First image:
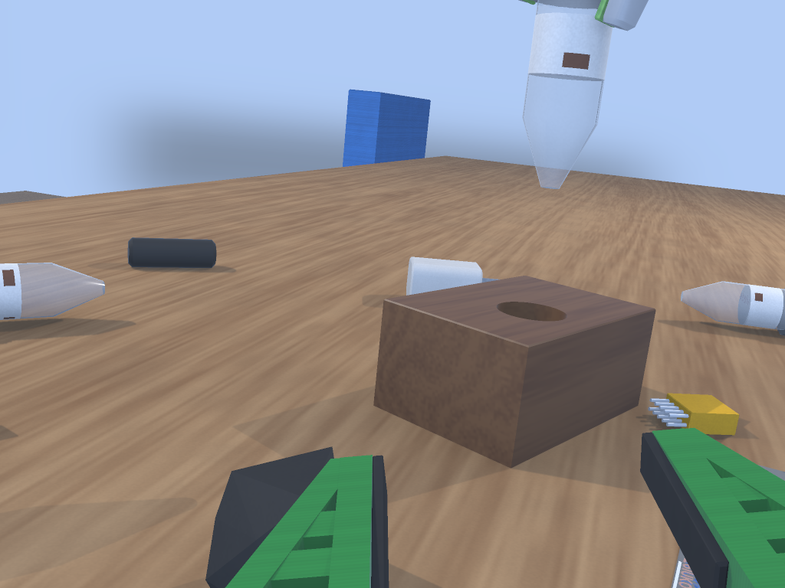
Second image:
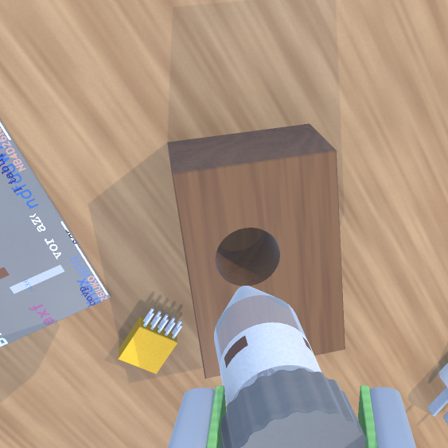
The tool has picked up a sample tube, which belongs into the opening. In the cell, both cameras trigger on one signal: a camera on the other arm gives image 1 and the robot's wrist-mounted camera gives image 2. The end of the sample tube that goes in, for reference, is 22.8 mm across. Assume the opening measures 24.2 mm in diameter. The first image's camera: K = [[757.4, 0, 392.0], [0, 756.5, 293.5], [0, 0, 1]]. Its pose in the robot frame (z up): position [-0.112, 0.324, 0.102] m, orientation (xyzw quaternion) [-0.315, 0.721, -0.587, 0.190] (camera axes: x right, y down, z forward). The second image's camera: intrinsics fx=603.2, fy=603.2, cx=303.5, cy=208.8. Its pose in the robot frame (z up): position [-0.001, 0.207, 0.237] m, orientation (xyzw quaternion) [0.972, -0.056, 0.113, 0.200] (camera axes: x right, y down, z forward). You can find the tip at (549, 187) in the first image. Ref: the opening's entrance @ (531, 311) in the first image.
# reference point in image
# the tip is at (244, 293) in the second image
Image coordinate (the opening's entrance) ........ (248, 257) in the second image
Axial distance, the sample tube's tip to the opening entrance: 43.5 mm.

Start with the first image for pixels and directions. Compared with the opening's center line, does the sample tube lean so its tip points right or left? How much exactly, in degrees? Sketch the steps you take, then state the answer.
Tip at (549, 187)
50 mm back along its center line: (573, 20)
If it were straight, that would be at (574, 20)
The difference has a component of 0.4 px left
At about 3.42 px/mm, that's 0.4 / 3.42 = 0.1 mm
Its tail end leans asin(0.1 / 50) = 0° that way
Answer: 0°

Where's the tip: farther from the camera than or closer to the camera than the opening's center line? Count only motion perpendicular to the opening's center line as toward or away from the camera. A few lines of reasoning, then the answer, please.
The first image: tip at (549, 187), opening at (531, 311)
The second image: tip at (244, 293), opening at (248, 257)
Let g be the gap along the axis, d the offset away from the first image's camera, and s the offset to the right in the first image
s ≈ 0.1 mm
In the first image it looks 39.1 mm out along the axis: 0.97 g + 0.24 d = 39.1
In the second image it looks 9.8 mm out along the axis: 0.47 g + 0.83 d + 0.29 s = 9.8
Solving: g = 43.5 mm, d = -12.9 mm
Answer: Closer

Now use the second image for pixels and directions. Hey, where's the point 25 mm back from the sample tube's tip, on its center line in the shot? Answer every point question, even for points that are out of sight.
(260, 342)

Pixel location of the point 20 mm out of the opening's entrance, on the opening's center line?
(257, 283)

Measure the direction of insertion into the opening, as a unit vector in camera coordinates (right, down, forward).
[-0.24, -0.38, 0.89]

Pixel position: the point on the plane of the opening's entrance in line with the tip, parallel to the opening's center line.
(226, 233)

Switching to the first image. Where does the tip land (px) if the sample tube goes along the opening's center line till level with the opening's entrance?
(530, 320)
